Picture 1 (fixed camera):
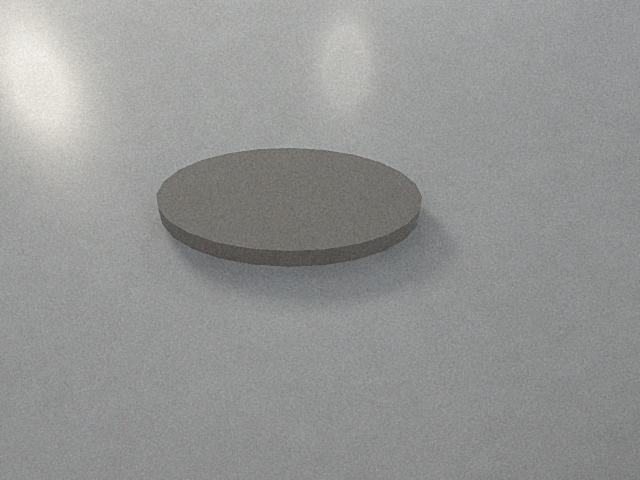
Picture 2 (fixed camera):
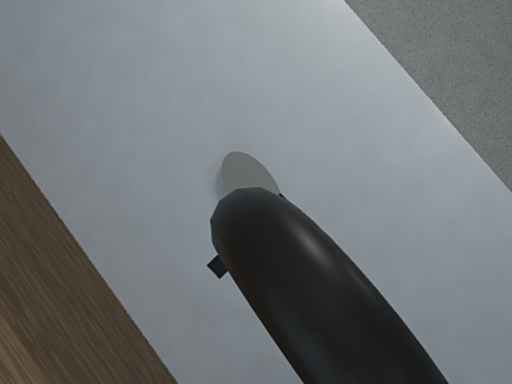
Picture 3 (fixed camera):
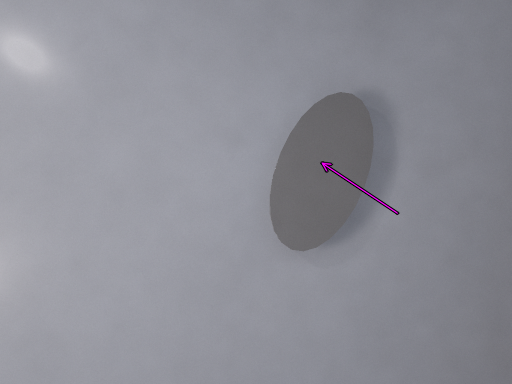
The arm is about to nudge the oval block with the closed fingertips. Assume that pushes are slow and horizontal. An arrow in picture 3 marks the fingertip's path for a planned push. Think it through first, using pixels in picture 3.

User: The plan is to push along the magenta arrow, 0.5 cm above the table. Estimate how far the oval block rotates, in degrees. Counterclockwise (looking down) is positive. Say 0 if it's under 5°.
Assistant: Center of mass: (320, 171)
Path: (397, 213) to (322, 163)
Looking along the push, its line passes 0.8 cm right of the center of mass.
Pushing on the right turns it counterclockwise.
Answer: 17
